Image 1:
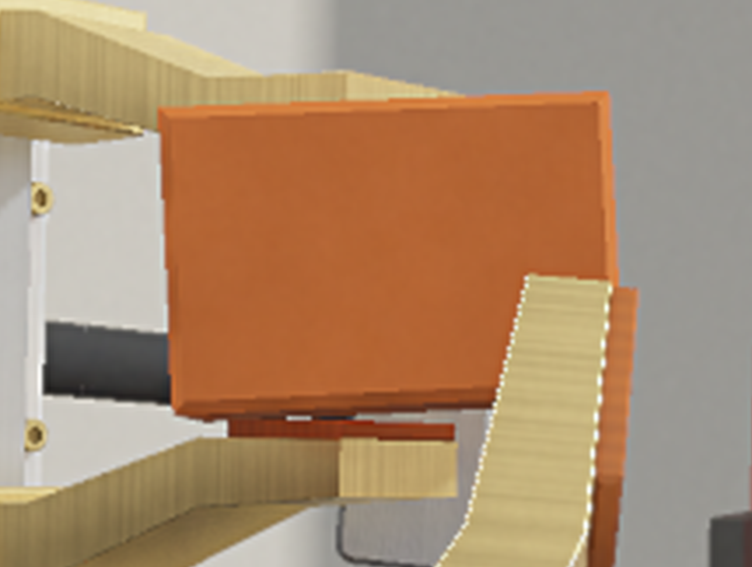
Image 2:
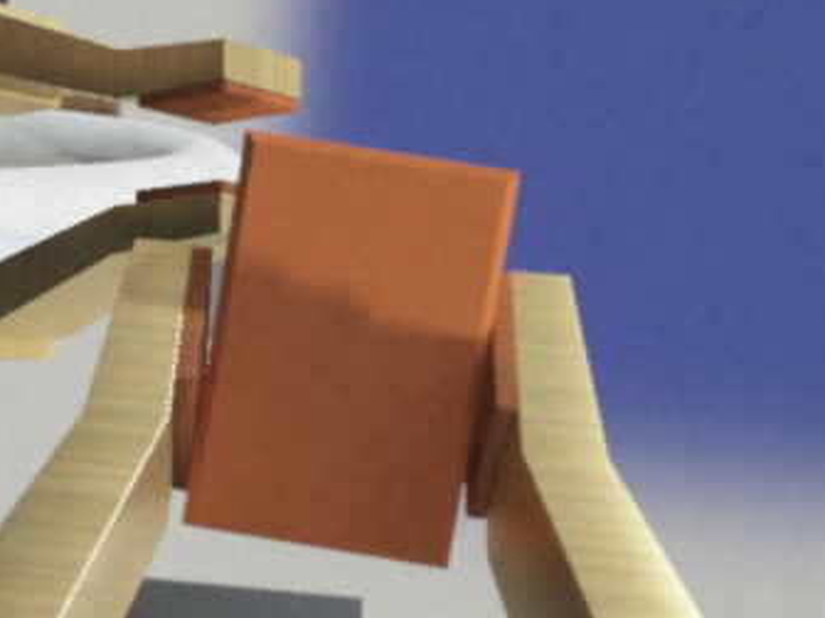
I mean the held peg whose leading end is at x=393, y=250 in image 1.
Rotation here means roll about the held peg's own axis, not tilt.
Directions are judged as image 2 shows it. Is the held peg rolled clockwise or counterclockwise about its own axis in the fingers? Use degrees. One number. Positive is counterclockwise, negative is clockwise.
-4
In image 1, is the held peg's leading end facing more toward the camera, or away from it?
toward
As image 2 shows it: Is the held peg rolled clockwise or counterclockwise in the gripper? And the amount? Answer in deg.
4 degrees clockwise
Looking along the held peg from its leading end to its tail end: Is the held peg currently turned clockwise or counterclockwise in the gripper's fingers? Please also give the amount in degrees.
4 degrees counterclockwise
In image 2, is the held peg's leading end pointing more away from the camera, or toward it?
away
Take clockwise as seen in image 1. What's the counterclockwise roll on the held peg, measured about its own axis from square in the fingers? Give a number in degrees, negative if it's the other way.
4
